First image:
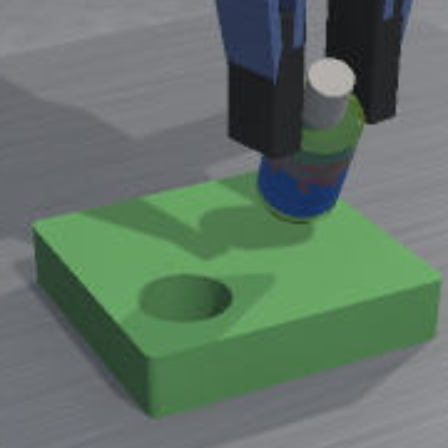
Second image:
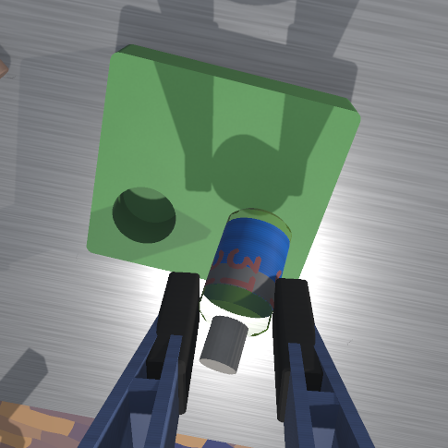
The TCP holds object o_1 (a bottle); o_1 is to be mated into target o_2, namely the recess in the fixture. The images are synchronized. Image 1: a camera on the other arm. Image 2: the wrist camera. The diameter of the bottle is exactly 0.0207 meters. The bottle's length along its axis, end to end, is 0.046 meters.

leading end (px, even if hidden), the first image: (295, 192)
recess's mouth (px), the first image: (184, 297)
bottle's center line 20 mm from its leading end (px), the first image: (310, 146)
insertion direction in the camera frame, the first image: [0.02, 0.82, 0.57]
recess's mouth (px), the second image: (144, 216)
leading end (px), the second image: (260, 223)
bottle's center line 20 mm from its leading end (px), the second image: (243, 279)
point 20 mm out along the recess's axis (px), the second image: (130, 246)
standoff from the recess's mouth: 12.2 mm
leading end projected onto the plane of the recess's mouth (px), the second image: (260, 205)
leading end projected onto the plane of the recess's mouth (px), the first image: (294, 236)
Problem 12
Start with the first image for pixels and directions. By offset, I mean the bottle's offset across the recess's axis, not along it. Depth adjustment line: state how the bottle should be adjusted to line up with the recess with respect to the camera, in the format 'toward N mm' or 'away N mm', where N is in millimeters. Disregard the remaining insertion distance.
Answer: toward 31.1 mm
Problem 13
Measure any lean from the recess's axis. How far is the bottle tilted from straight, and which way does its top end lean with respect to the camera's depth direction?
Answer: 31 degrees, top end toward the camera
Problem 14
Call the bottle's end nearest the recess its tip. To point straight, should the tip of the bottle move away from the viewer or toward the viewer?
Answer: toward
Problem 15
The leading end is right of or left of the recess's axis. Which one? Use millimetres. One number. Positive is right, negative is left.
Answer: 26.7
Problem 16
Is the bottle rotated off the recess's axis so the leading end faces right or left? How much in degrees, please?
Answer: left, 7°
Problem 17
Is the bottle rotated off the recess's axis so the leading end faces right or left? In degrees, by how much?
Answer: left, 7°
